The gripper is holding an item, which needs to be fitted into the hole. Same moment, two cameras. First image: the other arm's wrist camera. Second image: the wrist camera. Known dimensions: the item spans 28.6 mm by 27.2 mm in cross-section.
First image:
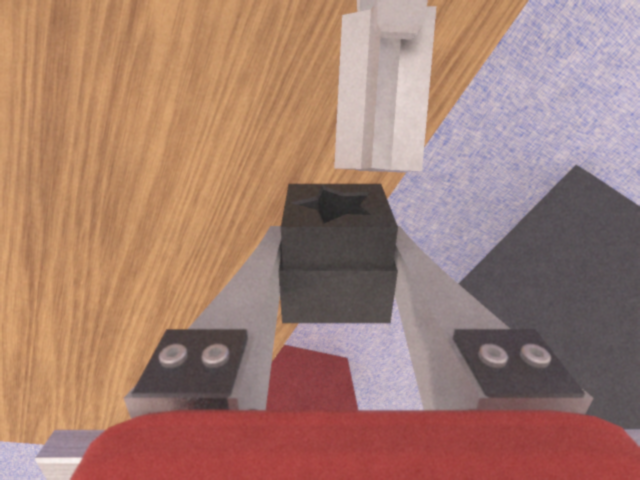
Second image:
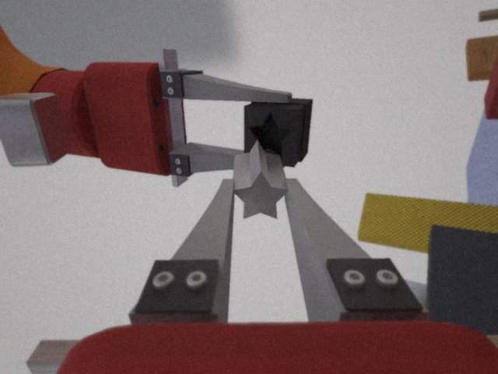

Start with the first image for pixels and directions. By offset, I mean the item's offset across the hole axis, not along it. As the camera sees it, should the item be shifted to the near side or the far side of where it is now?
the far side
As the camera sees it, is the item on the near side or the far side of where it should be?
the near side
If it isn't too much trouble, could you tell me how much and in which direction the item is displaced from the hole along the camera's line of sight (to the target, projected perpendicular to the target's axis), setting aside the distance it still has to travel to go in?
1.8 mm toward the camera
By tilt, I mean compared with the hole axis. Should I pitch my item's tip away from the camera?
Yes.
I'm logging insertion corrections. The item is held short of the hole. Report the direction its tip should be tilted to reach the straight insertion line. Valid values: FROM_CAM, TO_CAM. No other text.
FROM_CAM
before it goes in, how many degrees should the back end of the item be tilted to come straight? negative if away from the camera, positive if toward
+22°
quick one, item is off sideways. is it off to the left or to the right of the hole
to the right
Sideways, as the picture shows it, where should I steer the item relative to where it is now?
Further left
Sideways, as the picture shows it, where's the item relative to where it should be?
Too far right
